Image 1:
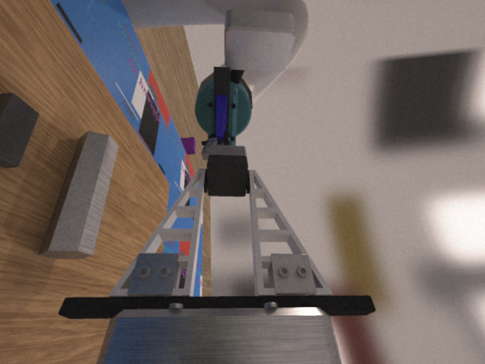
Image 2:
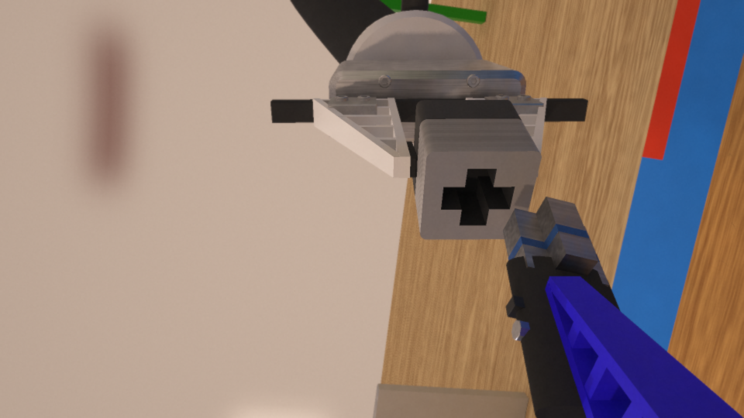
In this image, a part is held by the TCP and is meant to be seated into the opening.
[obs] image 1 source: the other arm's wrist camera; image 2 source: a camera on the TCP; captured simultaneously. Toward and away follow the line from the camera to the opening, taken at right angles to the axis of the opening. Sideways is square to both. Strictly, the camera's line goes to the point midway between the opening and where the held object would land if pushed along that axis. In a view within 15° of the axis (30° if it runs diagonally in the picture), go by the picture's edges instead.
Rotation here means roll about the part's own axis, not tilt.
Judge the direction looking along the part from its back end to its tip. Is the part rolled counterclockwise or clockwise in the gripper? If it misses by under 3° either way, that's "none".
clockwise
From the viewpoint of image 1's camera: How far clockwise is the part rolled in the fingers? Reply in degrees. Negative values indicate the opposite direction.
-13.1
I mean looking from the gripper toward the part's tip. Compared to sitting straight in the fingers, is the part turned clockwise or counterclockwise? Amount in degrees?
13.1° clockwise
